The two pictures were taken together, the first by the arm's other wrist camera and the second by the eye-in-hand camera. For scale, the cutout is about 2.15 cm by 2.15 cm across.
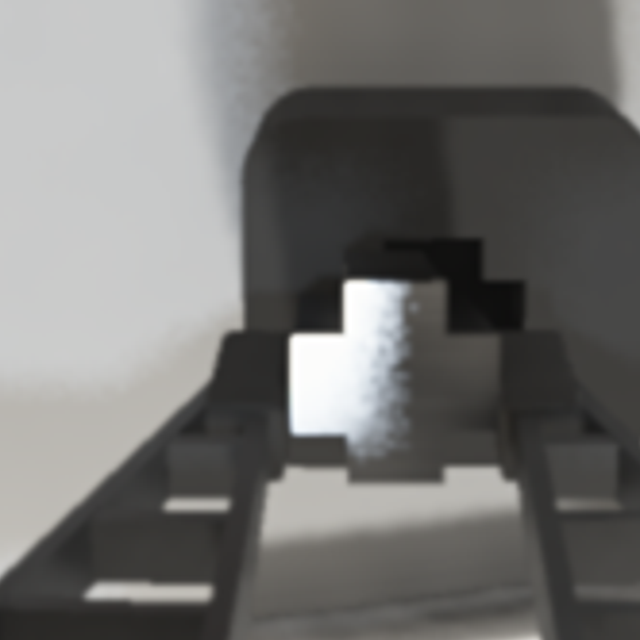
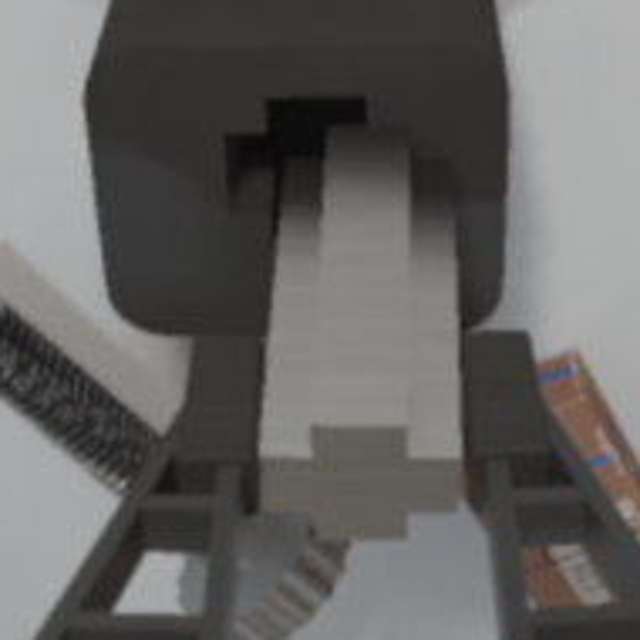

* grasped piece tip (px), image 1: (381, 331)
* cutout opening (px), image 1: (433, 328)
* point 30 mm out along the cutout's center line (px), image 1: (444, 401)
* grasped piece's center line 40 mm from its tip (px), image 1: (395, 380)
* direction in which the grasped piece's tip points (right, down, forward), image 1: [-0.04, 0.00, 1.00]
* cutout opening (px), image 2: (317, 174)
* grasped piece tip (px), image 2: (369, 187)
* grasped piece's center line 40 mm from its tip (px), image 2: (361, 463)
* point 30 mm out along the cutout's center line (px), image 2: (309, 340)
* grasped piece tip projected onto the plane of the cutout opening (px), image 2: (369, 175)
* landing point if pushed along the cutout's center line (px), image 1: (381, 326)
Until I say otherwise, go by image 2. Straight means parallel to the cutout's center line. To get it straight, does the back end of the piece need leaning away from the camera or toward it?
Toward the camera
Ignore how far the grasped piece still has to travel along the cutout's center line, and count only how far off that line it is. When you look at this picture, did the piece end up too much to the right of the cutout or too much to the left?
right
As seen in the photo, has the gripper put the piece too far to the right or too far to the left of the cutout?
It has put it too far to the right.
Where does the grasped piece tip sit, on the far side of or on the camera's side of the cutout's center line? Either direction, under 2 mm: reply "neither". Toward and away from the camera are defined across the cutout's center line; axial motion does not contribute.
neither
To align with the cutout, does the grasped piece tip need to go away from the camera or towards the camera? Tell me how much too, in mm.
0.0 mm
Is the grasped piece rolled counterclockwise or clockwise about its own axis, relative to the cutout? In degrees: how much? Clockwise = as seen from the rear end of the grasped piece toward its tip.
0.0 deg
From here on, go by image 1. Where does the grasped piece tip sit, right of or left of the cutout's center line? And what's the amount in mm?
left, 6.0 mm
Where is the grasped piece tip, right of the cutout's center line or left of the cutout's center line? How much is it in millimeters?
left, 6.0 mm
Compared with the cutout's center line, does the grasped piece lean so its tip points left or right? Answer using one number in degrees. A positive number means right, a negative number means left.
-1.2
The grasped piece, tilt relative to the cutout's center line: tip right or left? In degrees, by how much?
left, 1.2 deg
